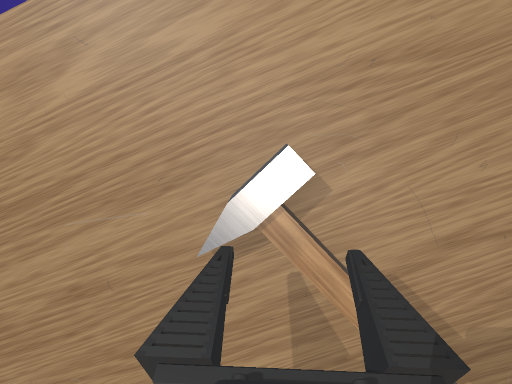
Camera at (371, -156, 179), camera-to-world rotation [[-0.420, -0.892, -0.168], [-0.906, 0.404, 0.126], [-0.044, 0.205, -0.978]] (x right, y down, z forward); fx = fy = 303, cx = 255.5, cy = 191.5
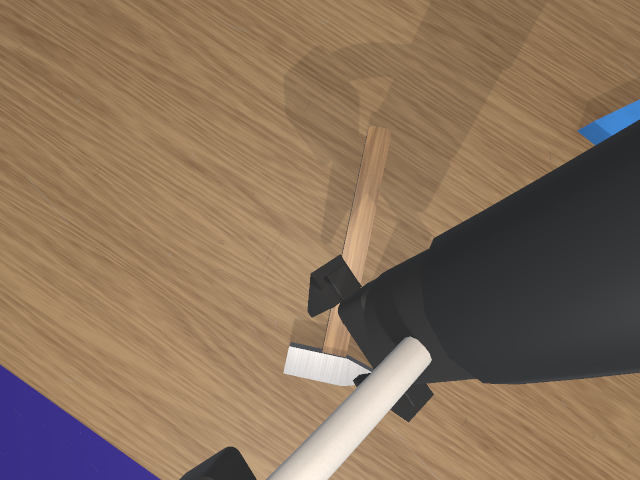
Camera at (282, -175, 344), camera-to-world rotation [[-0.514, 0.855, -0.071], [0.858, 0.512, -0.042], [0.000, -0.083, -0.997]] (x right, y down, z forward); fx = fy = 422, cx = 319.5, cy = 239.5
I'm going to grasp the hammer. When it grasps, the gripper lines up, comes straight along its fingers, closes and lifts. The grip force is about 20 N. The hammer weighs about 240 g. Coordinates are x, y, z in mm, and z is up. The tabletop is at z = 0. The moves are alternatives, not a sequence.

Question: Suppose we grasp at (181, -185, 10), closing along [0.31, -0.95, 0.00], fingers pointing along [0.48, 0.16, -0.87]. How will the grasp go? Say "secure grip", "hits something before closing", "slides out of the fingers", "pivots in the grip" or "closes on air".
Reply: pivots in the grip

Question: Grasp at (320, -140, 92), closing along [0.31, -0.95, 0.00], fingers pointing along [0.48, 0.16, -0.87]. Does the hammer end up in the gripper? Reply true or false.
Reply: false
